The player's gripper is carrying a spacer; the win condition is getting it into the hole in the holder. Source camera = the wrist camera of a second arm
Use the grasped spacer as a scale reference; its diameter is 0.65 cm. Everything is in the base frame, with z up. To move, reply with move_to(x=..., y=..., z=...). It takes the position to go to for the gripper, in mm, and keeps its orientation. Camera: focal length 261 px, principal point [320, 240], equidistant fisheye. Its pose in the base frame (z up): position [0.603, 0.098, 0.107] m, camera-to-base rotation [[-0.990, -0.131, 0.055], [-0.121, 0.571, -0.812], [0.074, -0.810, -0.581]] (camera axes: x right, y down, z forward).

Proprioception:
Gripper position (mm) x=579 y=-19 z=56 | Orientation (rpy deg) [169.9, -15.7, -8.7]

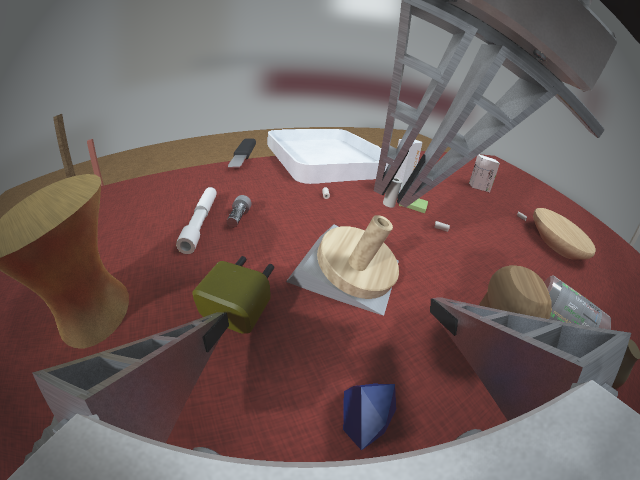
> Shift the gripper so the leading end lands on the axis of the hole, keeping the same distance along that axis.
move_to(x=578, y=-16, z=55)
